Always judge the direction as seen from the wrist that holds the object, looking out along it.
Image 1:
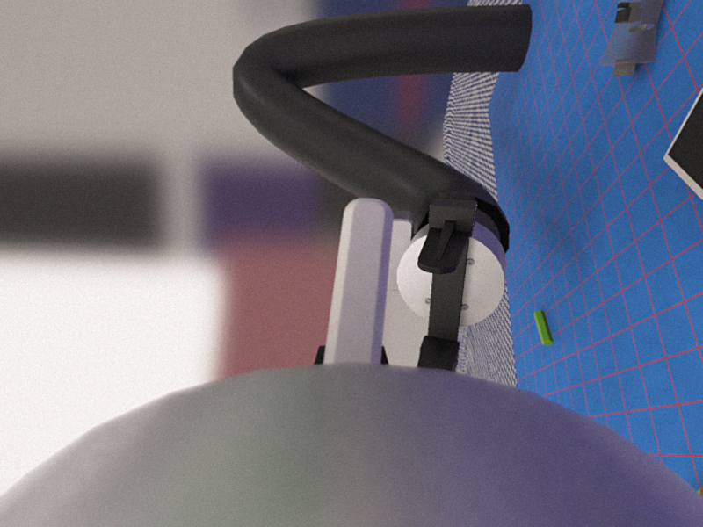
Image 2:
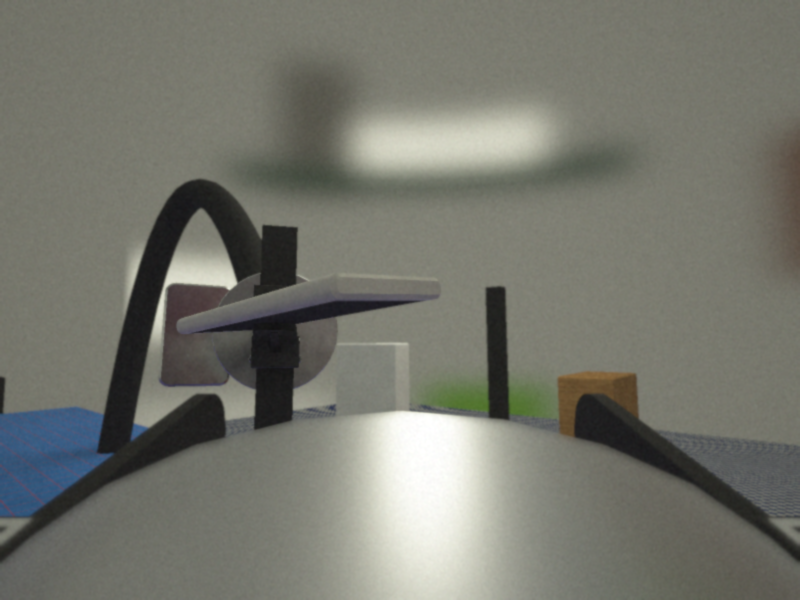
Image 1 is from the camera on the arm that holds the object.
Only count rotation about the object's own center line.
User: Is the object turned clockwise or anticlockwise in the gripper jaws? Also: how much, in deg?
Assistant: Clockwise, 7°
